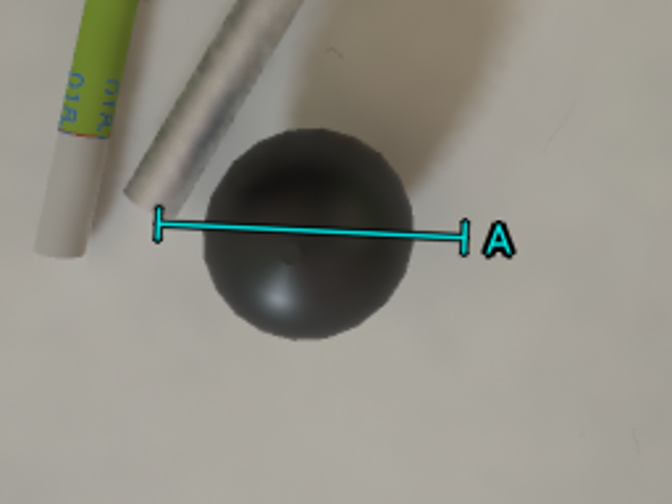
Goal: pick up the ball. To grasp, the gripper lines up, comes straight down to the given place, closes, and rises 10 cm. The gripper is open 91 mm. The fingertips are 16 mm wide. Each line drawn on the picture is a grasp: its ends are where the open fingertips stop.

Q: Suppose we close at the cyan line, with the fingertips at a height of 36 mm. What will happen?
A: It's held firmly, and lifts cleanly.
